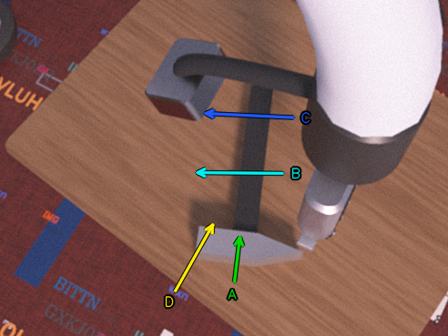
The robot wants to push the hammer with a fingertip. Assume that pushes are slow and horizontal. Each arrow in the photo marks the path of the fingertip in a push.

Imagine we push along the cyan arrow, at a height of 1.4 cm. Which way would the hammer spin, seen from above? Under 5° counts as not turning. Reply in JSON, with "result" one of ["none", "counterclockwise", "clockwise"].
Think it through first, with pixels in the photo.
The push goes from [282, 173] to [197, 172].
In the photo, it goes mostly left.
The center of mass is at [240, 239].
The push's line passes above the center of mass.
Pushing left, above the center of mass, turns it counterclockwise.
Answer: {"result": "counterclockwise"}
